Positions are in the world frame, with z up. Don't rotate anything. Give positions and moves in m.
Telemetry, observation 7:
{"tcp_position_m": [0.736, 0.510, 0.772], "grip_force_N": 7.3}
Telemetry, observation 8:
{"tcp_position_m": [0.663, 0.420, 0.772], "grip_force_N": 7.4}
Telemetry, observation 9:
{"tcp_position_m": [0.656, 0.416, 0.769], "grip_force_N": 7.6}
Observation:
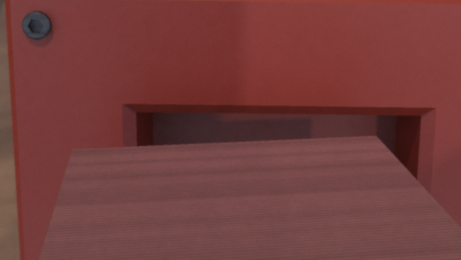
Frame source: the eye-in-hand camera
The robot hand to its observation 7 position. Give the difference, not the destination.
[0.080, 0.094, 0.003]
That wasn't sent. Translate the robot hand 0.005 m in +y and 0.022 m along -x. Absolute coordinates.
[0.634, 0.421, 0.769]
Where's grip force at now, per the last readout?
7.6 N
